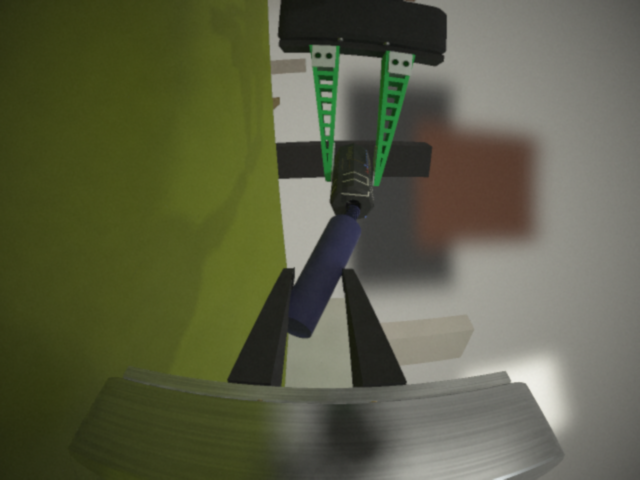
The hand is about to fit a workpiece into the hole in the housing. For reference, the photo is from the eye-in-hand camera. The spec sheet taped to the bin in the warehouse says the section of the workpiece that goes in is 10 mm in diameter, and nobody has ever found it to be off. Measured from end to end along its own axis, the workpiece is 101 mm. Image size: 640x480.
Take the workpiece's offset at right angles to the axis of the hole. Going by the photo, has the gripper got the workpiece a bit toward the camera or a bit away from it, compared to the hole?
A bit away from the camera, 2.5 mm.
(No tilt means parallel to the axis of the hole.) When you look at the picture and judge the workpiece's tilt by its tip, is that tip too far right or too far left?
The tip is too far right.
